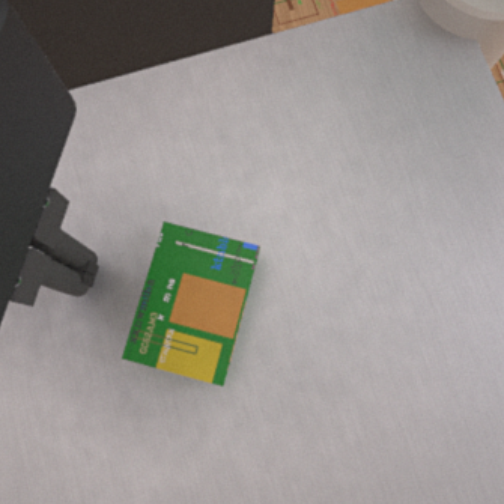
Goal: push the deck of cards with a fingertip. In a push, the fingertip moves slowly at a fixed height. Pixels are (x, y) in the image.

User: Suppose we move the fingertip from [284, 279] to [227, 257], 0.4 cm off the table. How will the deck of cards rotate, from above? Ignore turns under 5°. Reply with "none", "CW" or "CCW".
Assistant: CCW
